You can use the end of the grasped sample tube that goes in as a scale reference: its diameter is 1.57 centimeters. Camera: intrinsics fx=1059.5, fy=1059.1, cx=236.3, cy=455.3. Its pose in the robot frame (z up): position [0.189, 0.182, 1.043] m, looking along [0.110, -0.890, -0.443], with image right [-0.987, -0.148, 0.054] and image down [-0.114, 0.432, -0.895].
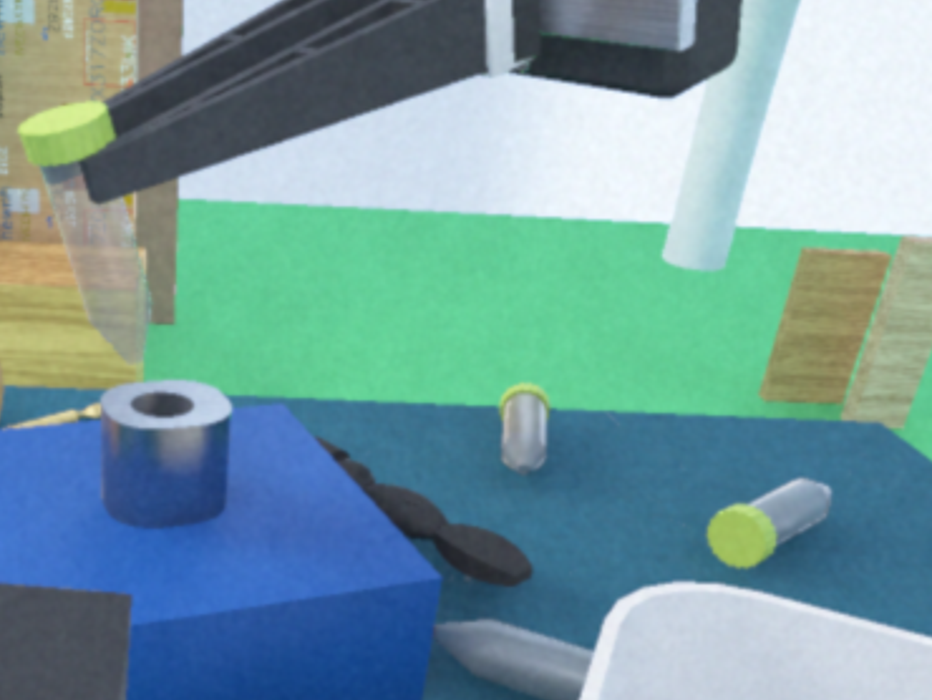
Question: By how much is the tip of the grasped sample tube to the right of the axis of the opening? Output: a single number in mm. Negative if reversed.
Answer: -7.0
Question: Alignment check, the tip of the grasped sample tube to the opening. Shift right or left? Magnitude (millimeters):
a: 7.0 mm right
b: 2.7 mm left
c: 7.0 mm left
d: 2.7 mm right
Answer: a
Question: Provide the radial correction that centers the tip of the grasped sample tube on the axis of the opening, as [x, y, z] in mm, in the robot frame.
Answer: [-6.0, -5.3, 0.0]
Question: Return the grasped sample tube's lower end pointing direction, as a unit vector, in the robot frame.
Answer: [-0.23, -0.18, -0.96]
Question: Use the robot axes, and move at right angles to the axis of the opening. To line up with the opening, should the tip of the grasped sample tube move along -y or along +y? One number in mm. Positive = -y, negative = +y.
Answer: 5.3
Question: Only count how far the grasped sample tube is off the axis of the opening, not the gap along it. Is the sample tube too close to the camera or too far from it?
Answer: Too close
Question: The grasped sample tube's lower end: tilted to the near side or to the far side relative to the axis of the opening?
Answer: Far side
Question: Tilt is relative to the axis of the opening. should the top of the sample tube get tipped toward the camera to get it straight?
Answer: no
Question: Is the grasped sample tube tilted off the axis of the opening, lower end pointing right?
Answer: Yes
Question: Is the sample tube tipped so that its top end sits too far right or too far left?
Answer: left
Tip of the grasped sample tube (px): [135, 360]
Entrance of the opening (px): [162, 404]
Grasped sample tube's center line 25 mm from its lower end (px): [107, 269]
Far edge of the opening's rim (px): [162, 391]
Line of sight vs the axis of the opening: 66°
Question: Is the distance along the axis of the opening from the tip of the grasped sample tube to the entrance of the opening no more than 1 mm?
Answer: No
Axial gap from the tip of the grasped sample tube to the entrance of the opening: 13.4 mm
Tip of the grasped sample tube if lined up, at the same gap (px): [163, 355]
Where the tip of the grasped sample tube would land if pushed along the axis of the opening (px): [134, 410]
